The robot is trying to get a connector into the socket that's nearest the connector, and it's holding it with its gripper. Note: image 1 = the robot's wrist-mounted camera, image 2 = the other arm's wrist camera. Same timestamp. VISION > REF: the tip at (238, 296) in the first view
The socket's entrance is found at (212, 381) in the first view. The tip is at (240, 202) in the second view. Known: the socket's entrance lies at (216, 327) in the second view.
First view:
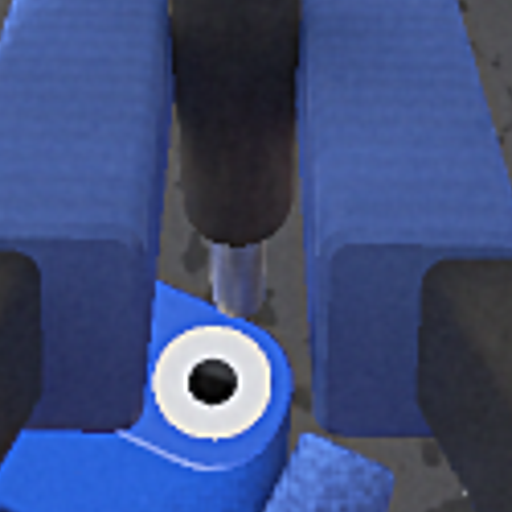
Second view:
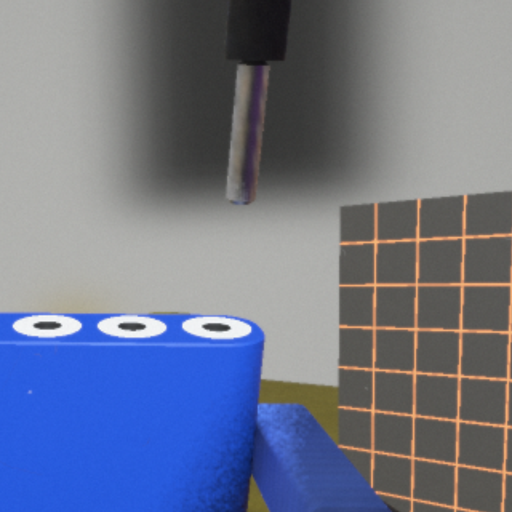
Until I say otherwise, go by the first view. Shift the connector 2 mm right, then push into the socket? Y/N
No. That move goes the wrong way. Swing the connector's back end 2° farther from the camera, pivoting on its tip. Move the connector 2 mm left. Then guide it straight in.
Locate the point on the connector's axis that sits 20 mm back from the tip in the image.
(237, 182)
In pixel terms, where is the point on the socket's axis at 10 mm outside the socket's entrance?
(211, 333)
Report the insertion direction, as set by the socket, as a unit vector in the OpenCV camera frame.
[-0.01, 0.56, 0.83]
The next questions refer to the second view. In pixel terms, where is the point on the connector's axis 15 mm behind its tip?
(251, 85)
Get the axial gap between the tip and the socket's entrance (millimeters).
18
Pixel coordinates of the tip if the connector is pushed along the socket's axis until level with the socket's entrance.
(229, 326)
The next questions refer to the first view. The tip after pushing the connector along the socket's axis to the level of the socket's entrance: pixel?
(237, 385)
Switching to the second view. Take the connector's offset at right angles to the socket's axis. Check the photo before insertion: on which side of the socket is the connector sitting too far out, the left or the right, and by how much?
The right, 2 mm
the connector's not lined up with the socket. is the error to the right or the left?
to the right
